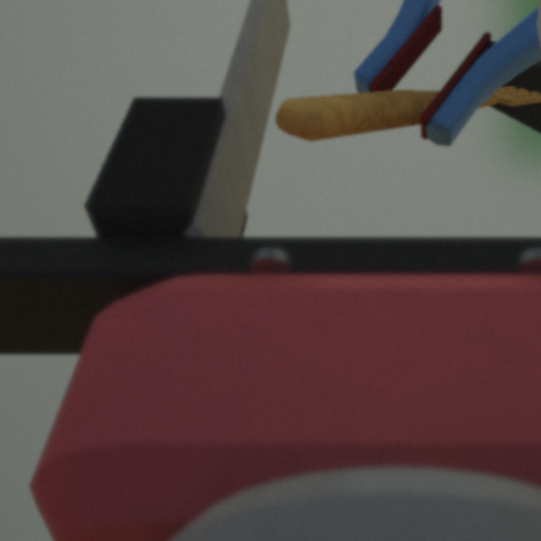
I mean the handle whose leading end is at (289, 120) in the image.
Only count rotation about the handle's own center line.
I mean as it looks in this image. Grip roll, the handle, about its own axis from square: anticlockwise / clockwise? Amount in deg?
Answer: Anticlockwise, 18 degrees
